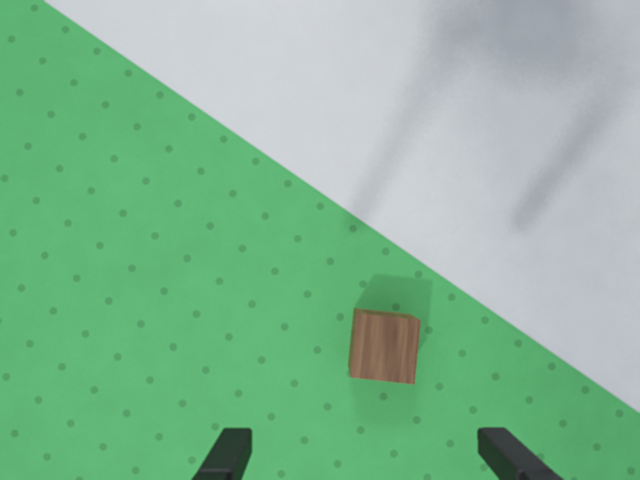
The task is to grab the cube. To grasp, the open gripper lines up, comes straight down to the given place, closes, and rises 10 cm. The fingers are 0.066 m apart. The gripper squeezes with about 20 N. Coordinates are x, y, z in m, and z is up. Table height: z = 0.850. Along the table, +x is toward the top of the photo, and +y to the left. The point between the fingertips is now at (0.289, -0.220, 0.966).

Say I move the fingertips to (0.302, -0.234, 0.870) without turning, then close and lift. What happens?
It's held firmly, and lifts cleanly.
